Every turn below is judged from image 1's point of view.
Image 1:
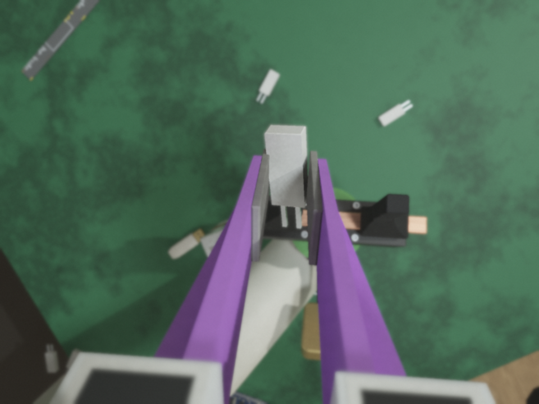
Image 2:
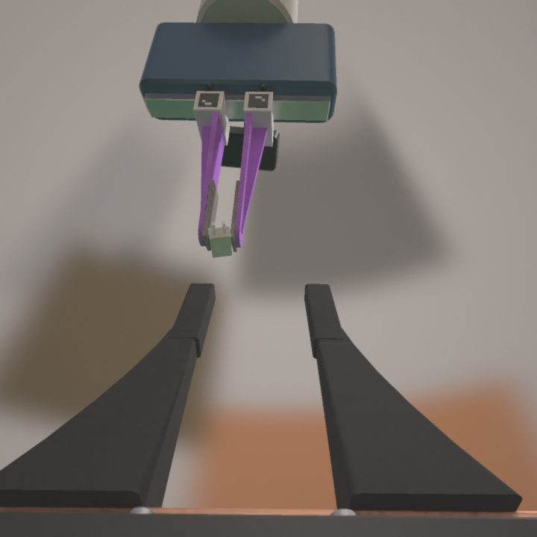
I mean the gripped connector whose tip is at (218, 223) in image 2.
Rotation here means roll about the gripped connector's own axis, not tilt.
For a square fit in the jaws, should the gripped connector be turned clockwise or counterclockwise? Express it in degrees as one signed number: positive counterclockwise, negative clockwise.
13
